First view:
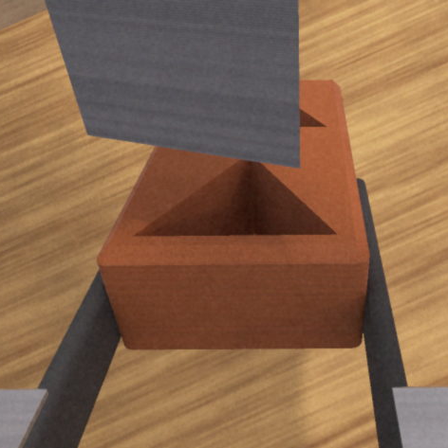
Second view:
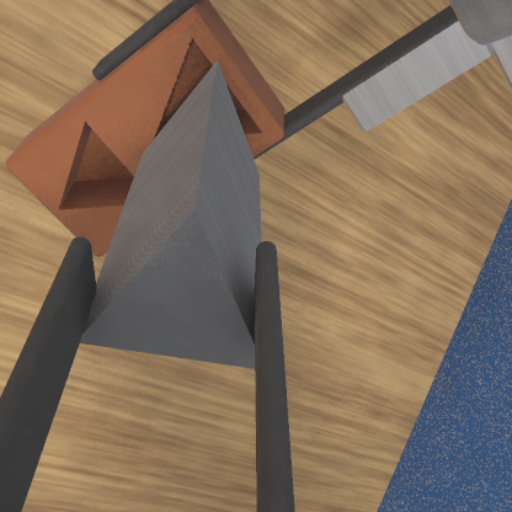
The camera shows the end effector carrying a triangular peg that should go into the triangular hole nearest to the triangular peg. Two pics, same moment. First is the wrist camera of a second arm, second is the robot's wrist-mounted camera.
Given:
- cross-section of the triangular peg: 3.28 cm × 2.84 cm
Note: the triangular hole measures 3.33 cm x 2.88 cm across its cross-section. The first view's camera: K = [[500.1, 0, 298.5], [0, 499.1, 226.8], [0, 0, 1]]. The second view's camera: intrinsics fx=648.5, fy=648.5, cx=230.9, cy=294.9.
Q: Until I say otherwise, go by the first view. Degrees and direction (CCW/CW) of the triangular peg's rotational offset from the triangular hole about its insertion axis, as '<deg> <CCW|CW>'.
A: 16.5 CW

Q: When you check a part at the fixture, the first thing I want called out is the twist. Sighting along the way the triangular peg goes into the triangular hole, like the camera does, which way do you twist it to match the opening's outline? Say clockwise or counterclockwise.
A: counterclockwise

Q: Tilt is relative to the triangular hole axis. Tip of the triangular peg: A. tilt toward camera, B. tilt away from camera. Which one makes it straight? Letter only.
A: A

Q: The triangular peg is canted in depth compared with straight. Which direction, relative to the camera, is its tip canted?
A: Away from the camera

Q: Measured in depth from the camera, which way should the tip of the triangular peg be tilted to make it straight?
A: Toward the camera

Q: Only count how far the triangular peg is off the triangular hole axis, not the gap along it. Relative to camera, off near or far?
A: Near

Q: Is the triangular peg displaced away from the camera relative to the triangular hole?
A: No

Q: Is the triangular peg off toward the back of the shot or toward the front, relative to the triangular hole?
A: Toward the front

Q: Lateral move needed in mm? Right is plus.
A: 3 mm
